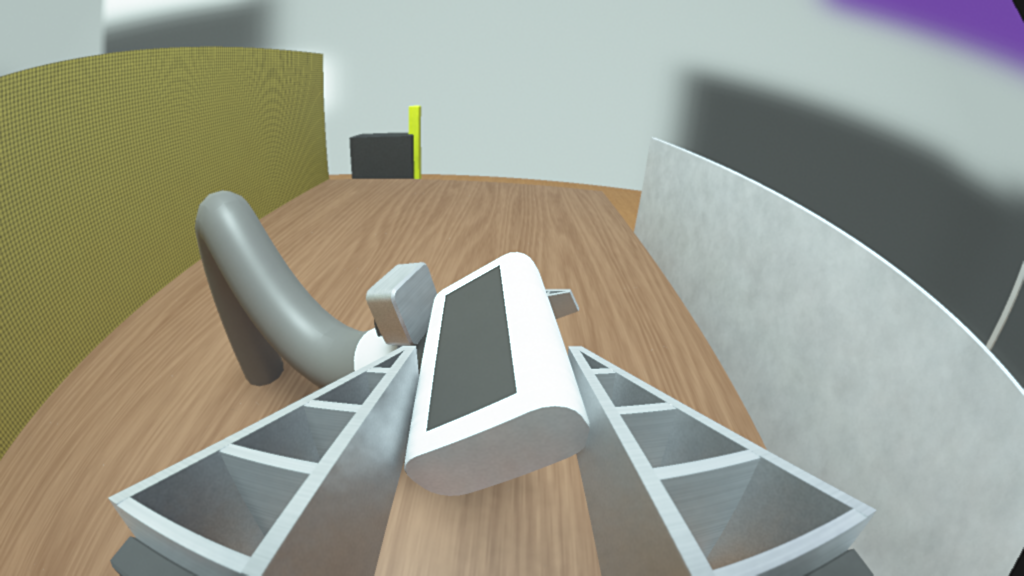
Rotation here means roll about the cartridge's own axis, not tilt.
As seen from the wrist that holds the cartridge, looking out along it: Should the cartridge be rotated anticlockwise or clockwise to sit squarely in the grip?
Clockwise
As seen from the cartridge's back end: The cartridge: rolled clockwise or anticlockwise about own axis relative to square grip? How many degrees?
Anticlockwise, 30 deg
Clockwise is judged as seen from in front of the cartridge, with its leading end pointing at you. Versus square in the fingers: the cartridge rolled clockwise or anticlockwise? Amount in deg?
Clockwise, 30 deg
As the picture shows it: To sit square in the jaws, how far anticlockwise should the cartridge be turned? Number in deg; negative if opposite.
-30
